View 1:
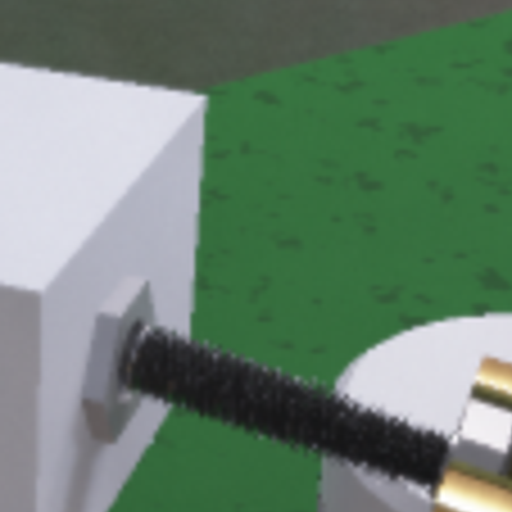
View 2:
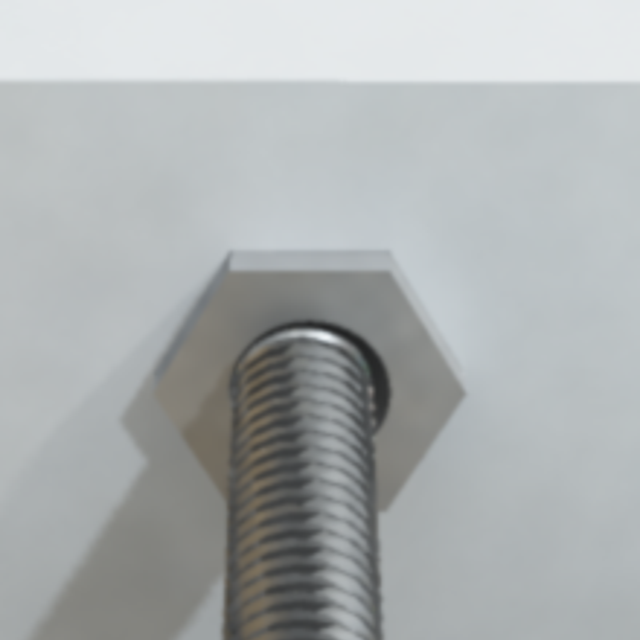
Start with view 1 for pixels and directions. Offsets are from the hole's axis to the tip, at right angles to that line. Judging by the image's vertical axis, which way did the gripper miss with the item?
Up

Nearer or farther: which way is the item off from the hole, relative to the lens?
Nearer

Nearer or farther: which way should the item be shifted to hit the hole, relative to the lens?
Farther

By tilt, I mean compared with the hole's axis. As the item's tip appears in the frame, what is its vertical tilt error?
Tip tilted up

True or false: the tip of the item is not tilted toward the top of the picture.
False

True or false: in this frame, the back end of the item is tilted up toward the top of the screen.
False

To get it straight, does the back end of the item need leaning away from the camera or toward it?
Toward the camera

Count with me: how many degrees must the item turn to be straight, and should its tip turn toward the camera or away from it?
5 degrees, away from the camera.
